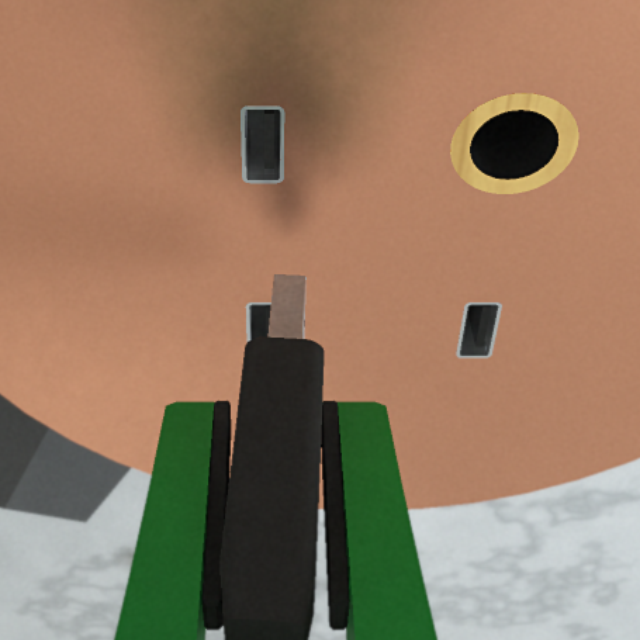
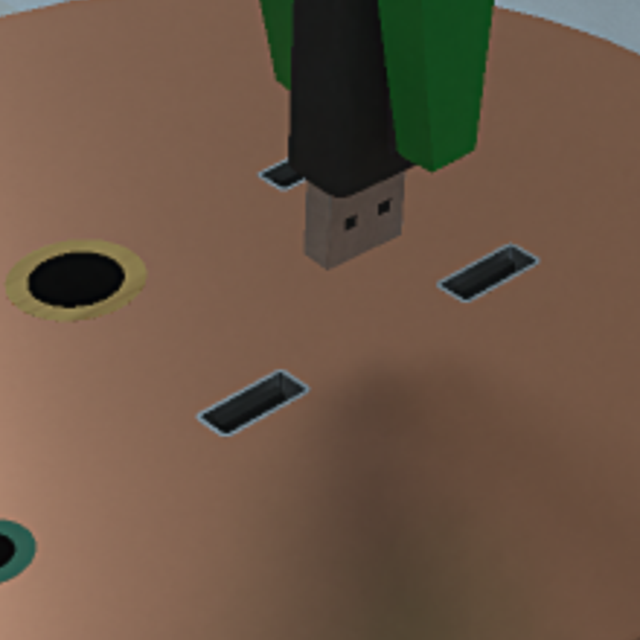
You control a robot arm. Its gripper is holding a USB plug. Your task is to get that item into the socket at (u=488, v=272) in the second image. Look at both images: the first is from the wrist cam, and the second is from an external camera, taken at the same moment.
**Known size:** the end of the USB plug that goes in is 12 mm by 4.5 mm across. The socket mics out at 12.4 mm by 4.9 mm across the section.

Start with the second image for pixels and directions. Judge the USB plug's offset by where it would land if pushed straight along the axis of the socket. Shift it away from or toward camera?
Away
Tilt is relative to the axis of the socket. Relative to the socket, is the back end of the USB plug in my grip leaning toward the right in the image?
Yes
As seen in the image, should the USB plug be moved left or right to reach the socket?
Right
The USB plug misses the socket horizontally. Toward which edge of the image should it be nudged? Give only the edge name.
right
